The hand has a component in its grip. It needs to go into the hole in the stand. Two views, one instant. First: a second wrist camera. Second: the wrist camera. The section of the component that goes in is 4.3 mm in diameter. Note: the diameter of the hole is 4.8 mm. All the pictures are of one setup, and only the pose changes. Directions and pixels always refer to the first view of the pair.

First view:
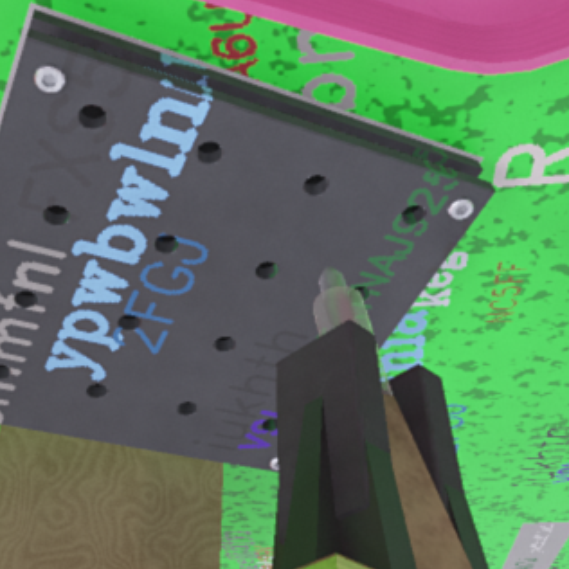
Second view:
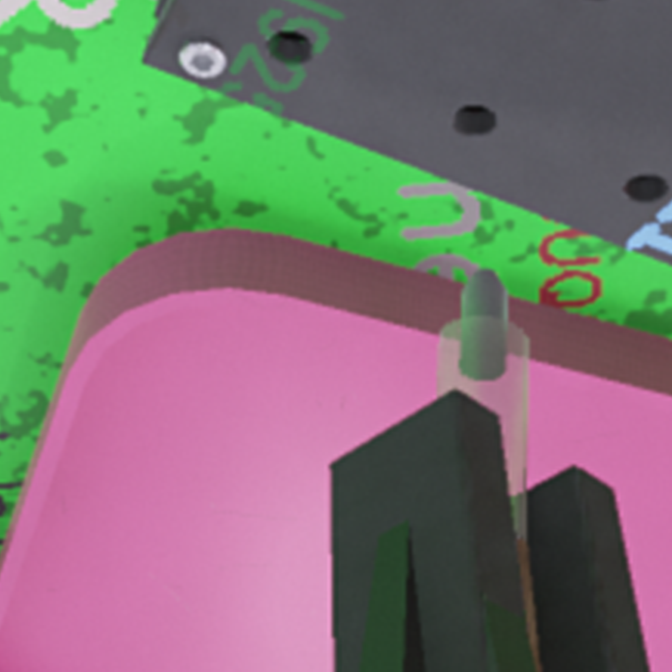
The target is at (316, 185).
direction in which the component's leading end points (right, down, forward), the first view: [-0.11, -0.60, 0.79]

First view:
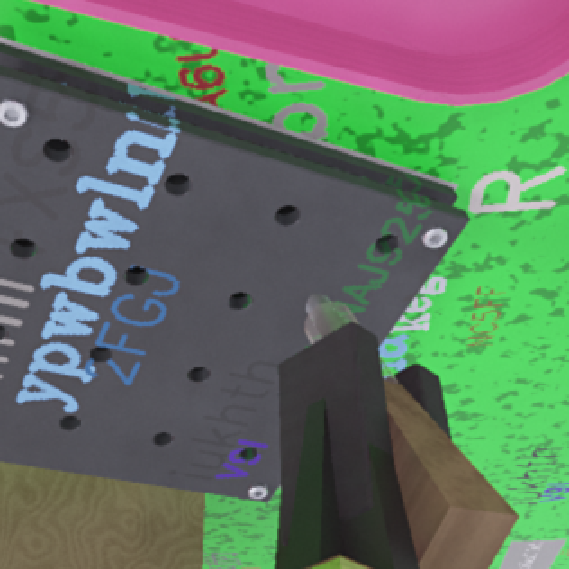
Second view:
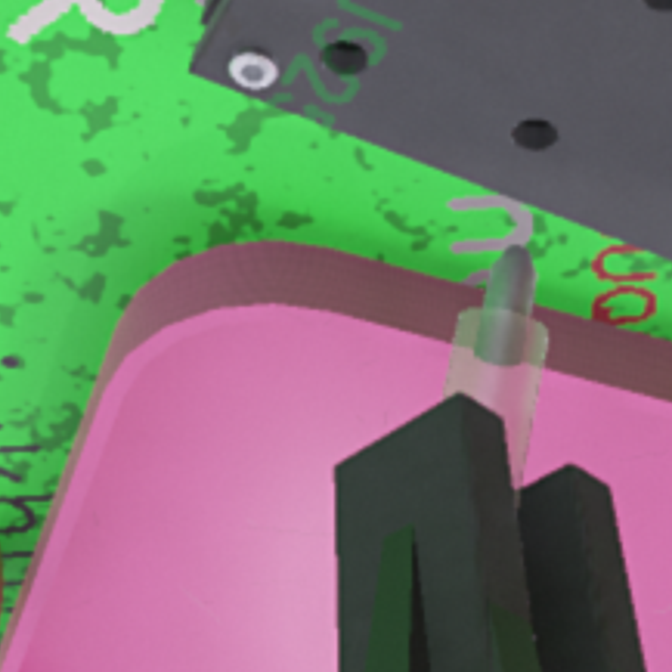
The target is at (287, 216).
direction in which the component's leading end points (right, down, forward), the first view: [-0.23, -0.38, 0.89]

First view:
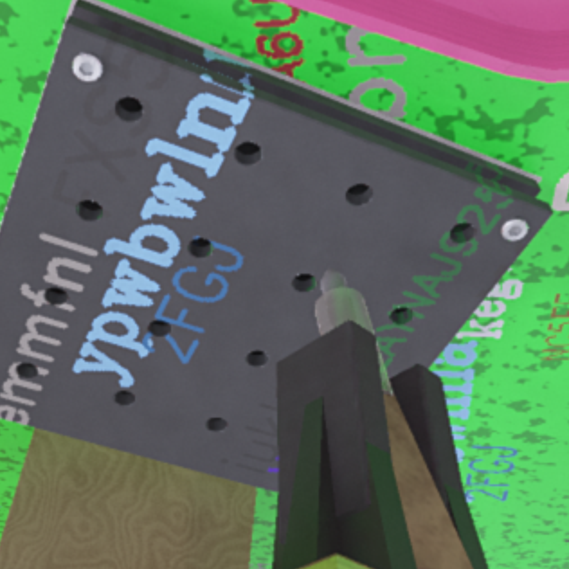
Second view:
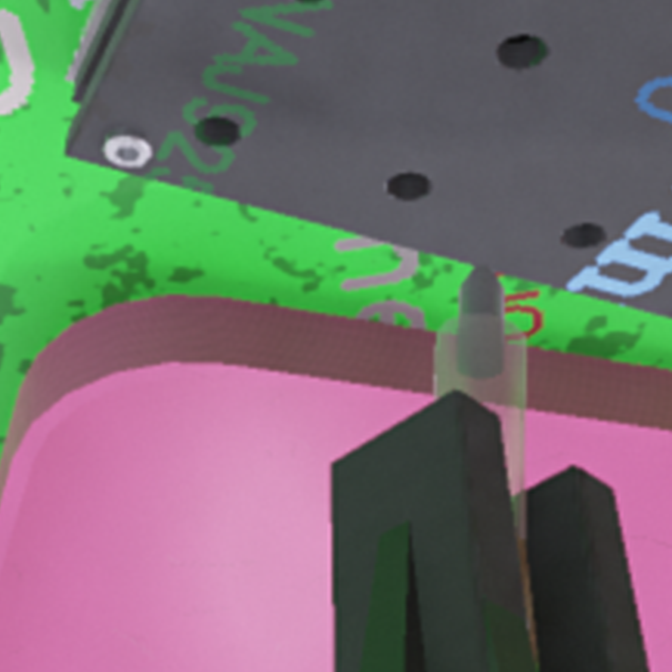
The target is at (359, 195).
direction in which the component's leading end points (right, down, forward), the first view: [-0.10, -0.59, 0.80]

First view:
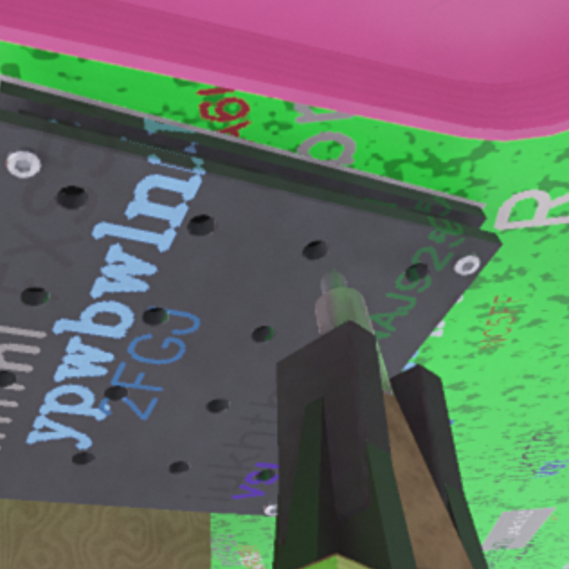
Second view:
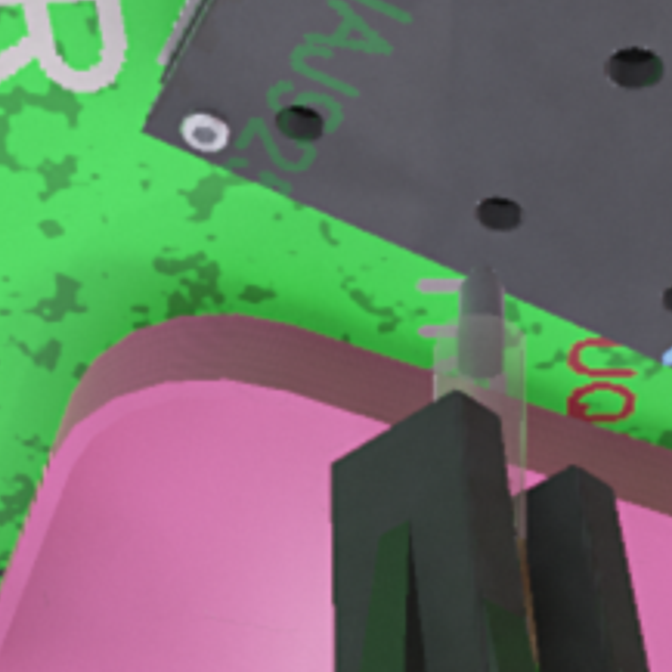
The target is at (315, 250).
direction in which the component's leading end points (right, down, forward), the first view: [-0.10, -0.59, 0.80]
